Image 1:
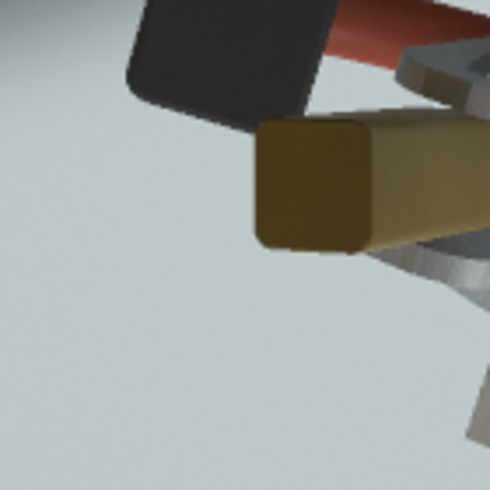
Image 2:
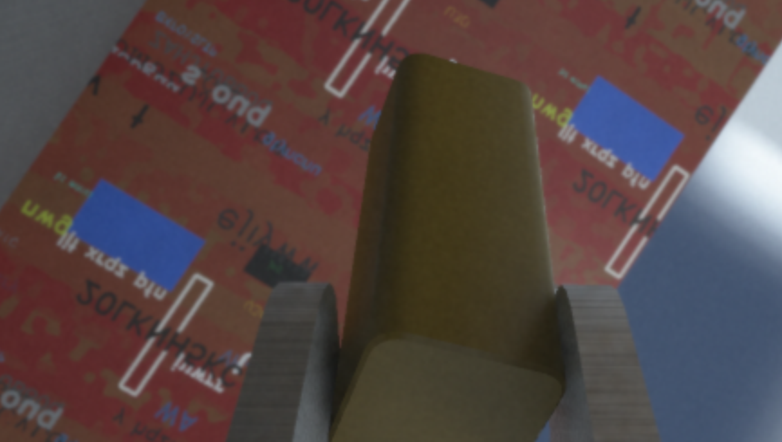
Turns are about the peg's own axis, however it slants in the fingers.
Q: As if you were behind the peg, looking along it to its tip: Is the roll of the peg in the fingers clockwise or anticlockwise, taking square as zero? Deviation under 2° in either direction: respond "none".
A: clockwise
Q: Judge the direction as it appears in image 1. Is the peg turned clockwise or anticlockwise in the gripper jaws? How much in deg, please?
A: 18° anticlockwise
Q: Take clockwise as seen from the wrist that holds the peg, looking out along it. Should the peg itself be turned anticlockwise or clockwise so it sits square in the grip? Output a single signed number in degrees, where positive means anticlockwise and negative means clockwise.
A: 18
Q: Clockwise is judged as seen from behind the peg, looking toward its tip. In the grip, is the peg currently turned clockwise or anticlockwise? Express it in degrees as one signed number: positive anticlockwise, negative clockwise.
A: -18
